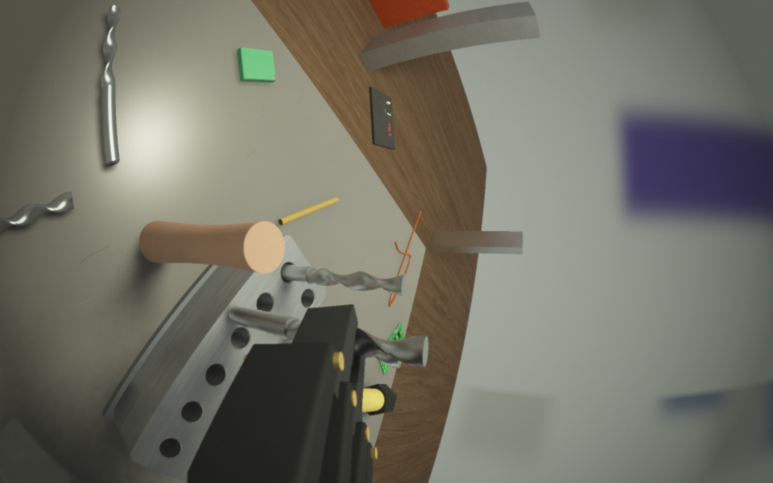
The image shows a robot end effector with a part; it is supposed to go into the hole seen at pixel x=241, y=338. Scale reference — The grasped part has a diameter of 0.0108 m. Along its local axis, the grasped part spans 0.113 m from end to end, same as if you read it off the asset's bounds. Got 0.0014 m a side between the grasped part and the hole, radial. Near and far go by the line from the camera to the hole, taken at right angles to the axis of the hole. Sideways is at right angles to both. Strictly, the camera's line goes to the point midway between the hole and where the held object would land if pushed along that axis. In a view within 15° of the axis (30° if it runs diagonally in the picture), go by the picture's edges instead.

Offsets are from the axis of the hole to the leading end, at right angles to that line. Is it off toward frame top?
Yes

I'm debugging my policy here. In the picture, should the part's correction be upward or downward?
Downward

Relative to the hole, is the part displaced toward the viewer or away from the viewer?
Toward the viewer

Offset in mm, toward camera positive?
11 mm

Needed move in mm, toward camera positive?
-11 mm

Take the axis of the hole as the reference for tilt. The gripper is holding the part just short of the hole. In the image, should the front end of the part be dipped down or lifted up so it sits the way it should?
up

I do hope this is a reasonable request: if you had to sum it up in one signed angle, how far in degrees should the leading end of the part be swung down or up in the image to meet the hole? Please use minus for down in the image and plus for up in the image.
+3°
